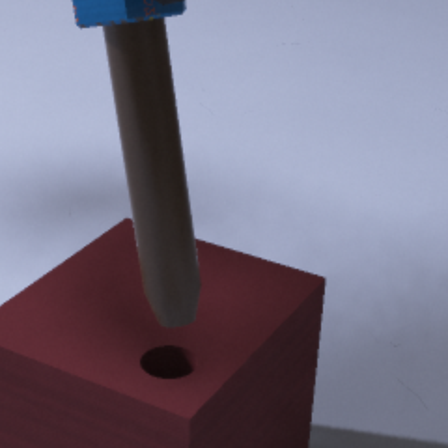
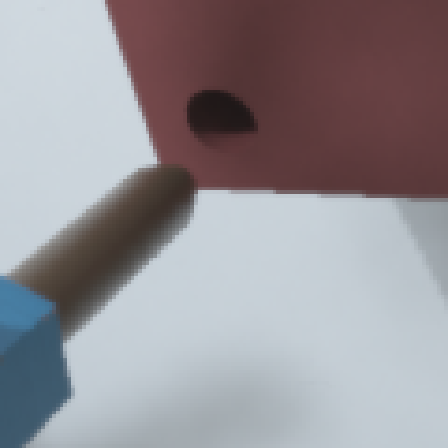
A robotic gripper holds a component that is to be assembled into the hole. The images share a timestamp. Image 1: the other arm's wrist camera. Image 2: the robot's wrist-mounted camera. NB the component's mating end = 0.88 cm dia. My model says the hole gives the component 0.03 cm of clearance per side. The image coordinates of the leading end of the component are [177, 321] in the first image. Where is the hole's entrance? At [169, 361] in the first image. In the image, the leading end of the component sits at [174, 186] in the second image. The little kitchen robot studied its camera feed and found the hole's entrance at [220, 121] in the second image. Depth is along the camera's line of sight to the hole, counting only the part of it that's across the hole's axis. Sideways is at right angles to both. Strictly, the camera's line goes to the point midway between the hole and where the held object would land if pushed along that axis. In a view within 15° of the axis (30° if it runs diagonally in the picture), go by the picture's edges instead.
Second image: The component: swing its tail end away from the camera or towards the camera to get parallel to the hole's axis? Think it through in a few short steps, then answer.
If it were straight, the component would be seen about 45° from end-on
It's seen about 29° from end-on
Its tail end leans 45 - 29 = 16° towards the camera, so its tip points away from the camera
Answer: Away

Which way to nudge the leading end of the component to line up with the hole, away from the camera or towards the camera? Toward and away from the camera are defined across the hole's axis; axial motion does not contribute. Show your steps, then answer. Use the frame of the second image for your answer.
The second image: tip at [174, 186], hole at [220, 121]
The first image: tip at [177, 321], hole at [169, 361]
Let g be the gap along the axis, d the offset away from the second image's camera, and s the offset to the right in the second image
s ≈ 0.5 mm
In the second image it looks 9.4 mm out along the axis: 0.67 g + 0.74 d = 9.4
In the first image it looks 6.3 mm out along the axis: 0.81 g - 0.57 d + 0.12 s = 6.3
Solving: g = 10.2 mm, d = 3.5 mm
Answer: Towards
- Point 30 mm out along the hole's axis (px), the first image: [169, 193]
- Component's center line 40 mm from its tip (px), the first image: [138, 53]
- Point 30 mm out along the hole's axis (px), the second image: [102, 268]
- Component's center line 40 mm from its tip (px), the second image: [18, 324]
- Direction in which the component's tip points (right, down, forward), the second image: [0.53, -0.30, 0.79]
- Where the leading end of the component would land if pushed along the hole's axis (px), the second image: [210, 141]
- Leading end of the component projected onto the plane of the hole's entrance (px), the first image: [177, 374]

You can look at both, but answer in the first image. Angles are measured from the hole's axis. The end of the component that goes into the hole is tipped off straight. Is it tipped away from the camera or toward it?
toward

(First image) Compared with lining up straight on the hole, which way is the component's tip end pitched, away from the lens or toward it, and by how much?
Toward the lens, 15°
